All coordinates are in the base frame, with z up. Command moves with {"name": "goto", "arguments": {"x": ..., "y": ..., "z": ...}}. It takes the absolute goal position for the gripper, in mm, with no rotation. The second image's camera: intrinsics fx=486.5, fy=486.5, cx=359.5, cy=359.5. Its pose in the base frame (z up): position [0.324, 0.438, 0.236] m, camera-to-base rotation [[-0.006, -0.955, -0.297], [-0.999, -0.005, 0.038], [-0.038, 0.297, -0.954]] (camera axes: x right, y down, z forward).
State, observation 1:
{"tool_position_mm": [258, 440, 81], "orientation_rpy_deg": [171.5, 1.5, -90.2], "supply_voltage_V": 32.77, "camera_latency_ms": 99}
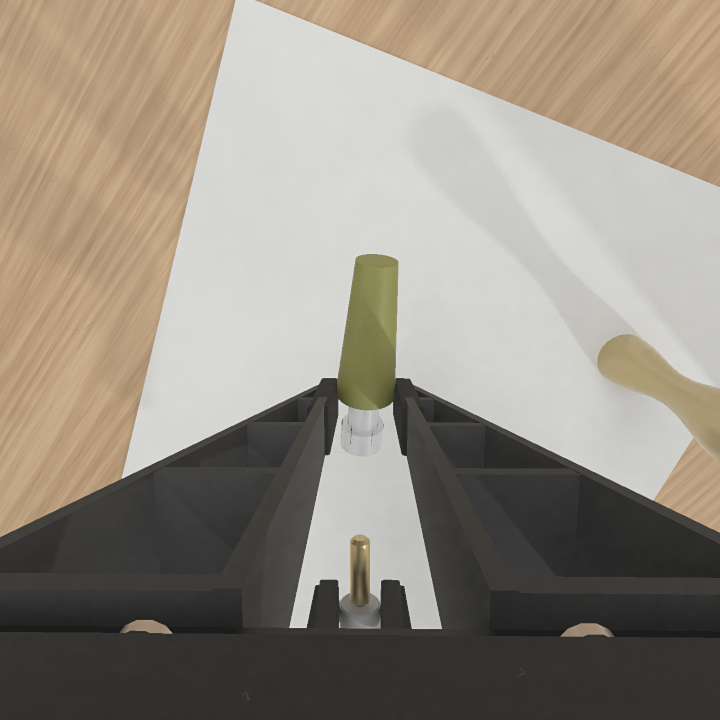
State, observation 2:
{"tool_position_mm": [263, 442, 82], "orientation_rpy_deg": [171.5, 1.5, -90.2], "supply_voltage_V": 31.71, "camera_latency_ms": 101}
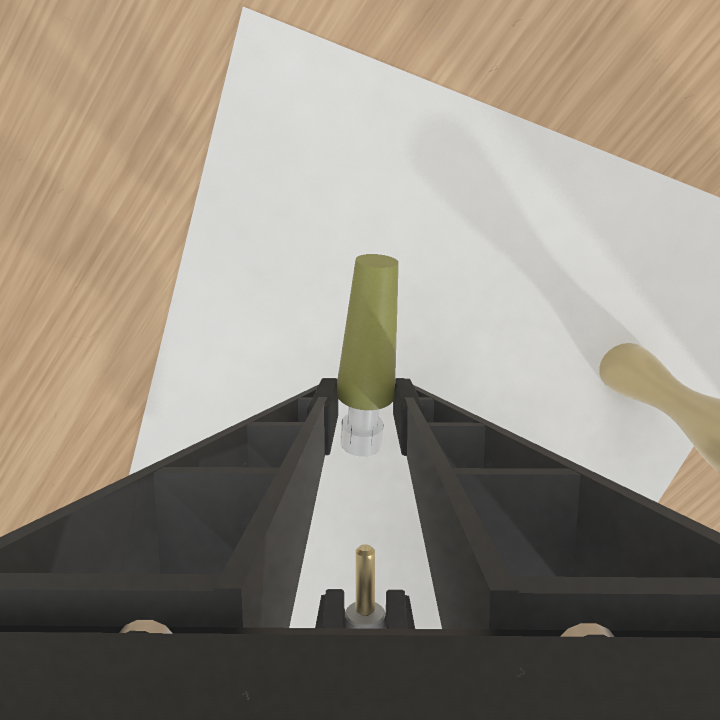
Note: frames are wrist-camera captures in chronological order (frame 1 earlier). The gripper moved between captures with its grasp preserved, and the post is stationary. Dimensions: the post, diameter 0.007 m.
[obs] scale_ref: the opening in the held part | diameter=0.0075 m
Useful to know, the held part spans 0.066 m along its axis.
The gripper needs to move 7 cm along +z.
{"name": "goto", "arguments": {"x": 263, "y": 442, "z": 152}}
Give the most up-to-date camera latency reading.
101 ms
